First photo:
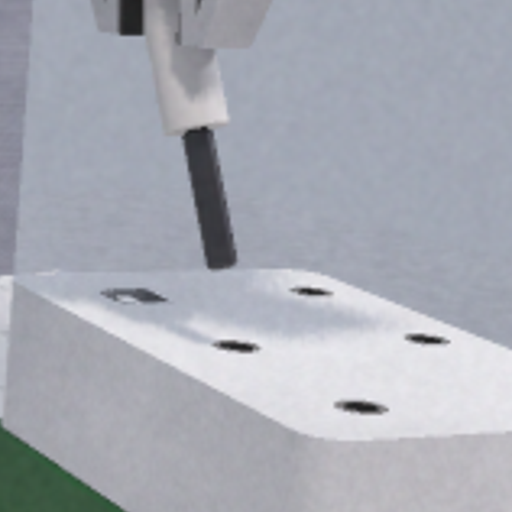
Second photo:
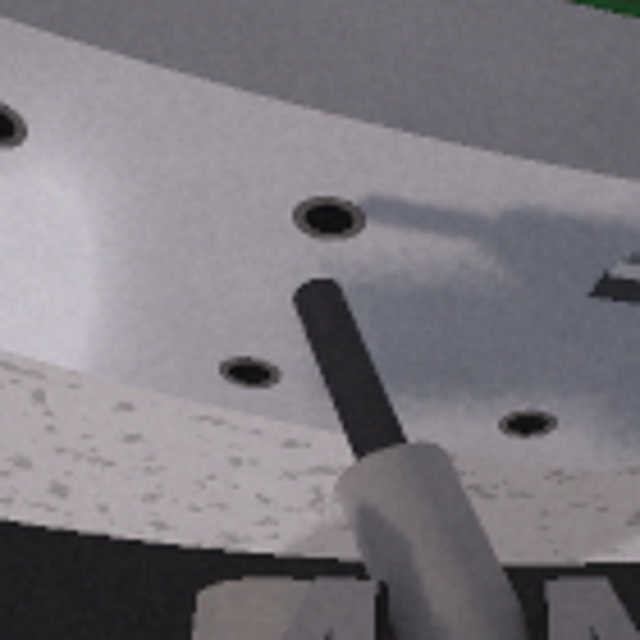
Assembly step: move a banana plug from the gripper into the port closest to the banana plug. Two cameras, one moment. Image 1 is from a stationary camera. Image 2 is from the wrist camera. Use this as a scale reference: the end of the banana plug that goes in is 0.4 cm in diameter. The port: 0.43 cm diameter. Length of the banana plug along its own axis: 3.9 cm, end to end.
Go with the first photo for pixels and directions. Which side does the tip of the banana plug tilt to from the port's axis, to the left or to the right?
right
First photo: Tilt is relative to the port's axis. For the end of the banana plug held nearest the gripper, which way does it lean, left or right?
left
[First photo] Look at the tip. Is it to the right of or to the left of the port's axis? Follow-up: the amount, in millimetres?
left, 2.6 mm
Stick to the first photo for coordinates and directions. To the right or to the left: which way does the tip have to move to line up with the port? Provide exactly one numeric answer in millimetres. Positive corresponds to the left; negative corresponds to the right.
-2.6
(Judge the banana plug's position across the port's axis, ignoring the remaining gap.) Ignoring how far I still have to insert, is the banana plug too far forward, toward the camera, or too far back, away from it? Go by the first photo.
It's too far forward.
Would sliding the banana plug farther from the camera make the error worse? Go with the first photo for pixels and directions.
No
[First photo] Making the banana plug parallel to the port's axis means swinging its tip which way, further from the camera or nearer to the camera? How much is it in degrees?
further, 14°
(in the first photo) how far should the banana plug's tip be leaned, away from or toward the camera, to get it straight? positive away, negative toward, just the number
+14°
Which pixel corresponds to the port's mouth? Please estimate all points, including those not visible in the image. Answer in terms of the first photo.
(236, 346)
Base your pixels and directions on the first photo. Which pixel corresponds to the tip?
(223, 268)
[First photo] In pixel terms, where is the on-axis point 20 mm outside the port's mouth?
(250, 193)
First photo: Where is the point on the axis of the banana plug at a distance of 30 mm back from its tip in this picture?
(178, 37)
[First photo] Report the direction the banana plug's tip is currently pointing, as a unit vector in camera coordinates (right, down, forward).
[0.19, 0.98, -0.07]
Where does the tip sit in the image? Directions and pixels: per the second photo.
(314, 288)
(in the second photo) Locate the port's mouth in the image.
(329, 218)
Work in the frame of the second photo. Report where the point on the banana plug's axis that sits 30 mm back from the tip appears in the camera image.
(453, 611)
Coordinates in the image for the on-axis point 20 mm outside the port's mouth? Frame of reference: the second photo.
(312, 412)
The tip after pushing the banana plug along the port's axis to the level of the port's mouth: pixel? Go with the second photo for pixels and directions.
(324, 189)
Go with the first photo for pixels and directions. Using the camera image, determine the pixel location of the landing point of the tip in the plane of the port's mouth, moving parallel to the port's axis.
(215, 350)
